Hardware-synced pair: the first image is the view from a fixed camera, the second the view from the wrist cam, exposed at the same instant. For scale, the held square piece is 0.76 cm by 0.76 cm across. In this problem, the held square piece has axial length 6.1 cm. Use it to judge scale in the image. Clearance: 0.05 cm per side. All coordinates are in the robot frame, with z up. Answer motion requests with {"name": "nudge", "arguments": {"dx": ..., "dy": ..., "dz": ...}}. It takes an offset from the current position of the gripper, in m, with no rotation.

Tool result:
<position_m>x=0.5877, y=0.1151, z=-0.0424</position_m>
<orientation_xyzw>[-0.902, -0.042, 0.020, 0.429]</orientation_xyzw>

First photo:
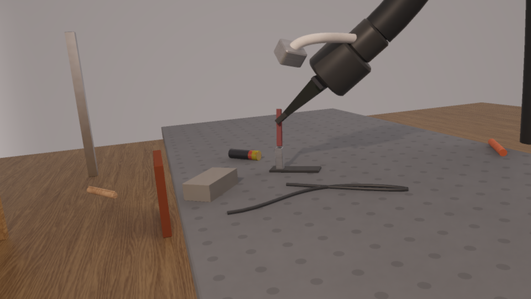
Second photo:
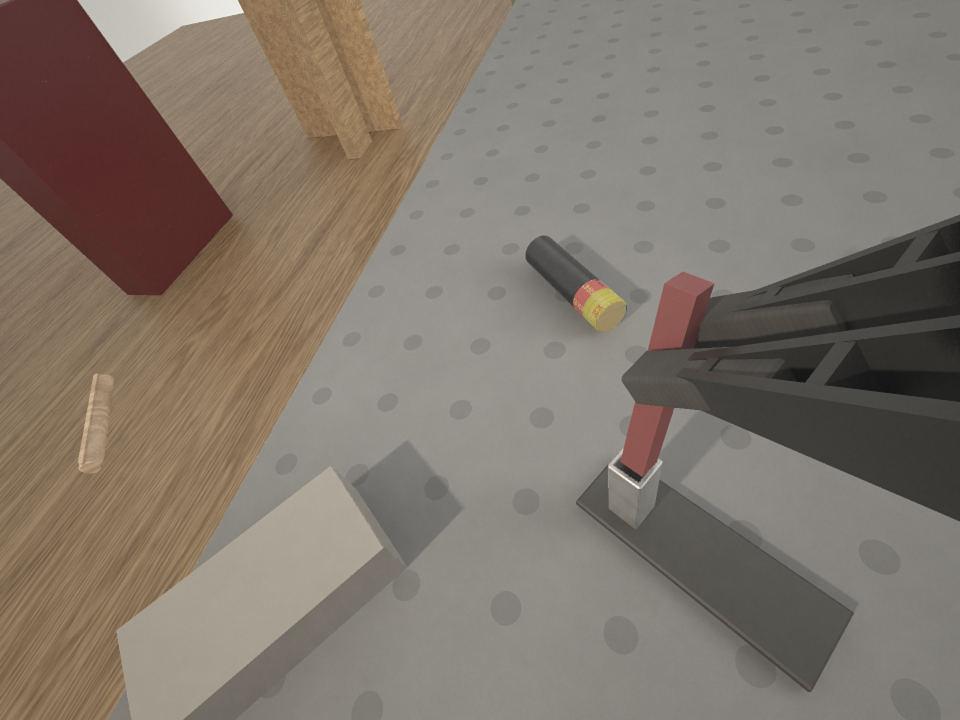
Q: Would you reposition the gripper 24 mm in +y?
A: {"name": "nudge", "arguments": {"dx": 0.0000, "dy": 0.0240, "dz": 0.0000}}
